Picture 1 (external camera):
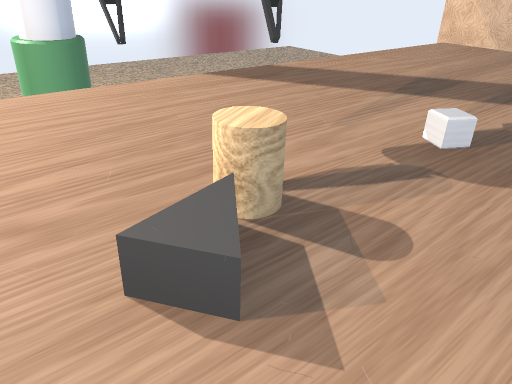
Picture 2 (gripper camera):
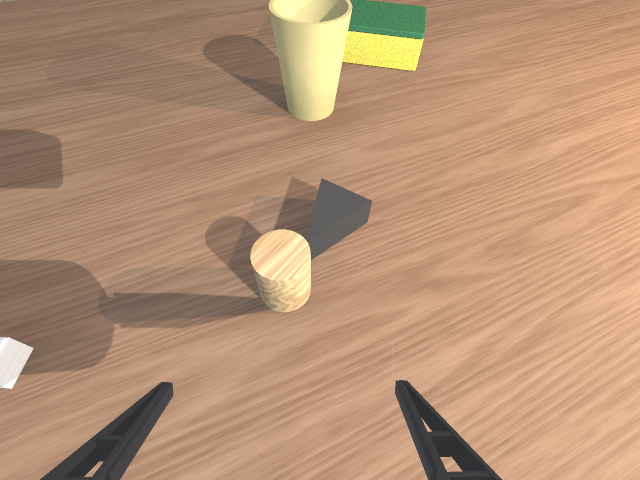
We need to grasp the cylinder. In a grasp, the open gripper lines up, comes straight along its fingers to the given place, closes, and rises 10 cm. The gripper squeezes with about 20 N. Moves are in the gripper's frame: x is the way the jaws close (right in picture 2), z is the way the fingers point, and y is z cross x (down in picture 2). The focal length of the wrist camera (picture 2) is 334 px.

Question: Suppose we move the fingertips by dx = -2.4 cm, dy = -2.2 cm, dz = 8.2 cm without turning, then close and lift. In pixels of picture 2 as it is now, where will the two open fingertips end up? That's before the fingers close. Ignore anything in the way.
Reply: (185, 271) and (324, 271)

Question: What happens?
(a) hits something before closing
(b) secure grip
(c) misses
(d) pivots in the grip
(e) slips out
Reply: b
